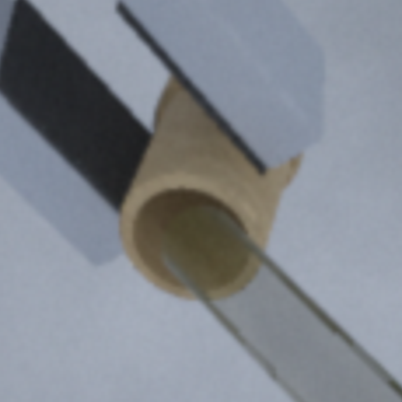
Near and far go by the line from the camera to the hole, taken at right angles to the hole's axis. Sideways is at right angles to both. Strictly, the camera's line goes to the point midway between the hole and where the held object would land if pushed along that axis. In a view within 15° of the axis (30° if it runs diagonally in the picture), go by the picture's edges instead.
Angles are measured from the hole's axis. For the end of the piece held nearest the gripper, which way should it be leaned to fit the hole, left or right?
left
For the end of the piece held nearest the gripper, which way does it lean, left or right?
right
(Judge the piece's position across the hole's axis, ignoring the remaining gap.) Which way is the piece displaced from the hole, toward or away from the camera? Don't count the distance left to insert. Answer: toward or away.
toward
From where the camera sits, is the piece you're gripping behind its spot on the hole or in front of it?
In front
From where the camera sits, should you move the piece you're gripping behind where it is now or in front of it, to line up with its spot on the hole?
Behind
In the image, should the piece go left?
Yes
